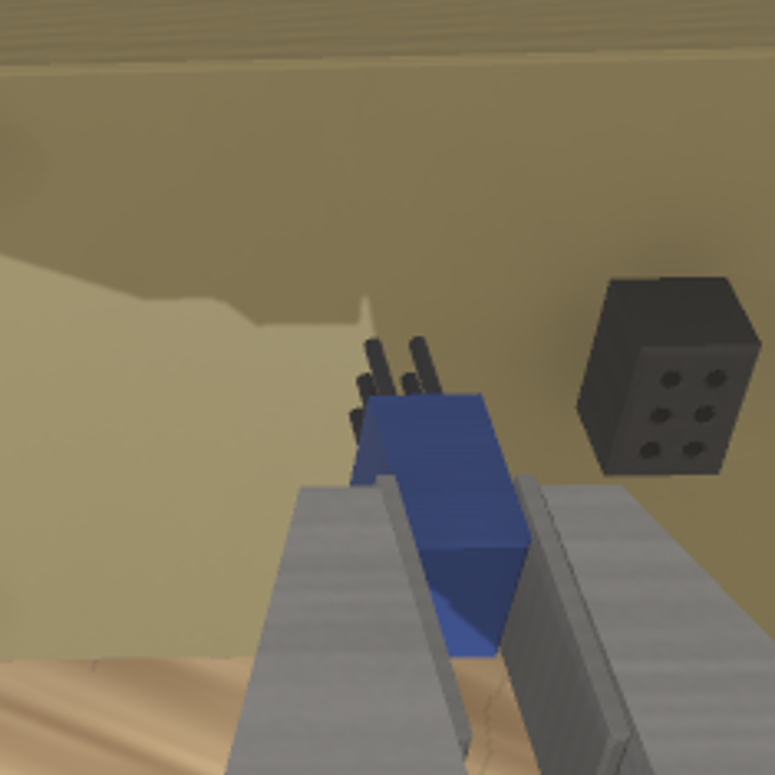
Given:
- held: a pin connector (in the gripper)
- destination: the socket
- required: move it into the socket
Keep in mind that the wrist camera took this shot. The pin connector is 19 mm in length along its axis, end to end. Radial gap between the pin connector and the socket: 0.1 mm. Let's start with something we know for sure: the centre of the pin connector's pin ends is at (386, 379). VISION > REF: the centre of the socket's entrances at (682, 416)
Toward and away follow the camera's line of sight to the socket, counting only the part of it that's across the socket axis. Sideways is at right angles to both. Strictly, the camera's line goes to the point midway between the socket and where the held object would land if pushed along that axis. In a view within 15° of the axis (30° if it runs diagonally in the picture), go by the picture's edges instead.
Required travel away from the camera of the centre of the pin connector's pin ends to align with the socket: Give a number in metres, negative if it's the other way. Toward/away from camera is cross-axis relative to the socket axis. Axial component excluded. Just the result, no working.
0.0110
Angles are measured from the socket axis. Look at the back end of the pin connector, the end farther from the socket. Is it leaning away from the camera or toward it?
Away
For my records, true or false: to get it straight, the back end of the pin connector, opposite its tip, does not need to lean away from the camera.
True
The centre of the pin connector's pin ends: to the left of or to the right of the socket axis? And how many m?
0.0143 m left
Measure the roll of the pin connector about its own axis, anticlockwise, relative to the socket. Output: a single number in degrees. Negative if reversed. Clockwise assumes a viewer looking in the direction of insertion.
-1
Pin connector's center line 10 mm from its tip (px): (422, 494)
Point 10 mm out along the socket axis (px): (733, 524)
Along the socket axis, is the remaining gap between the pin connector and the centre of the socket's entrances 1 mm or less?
Yes
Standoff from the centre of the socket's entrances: 0.0003 m
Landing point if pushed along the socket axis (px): (385, 375)
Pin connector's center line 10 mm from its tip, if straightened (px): (420, 487)
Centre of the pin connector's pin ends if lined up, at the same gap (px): (684, 420)
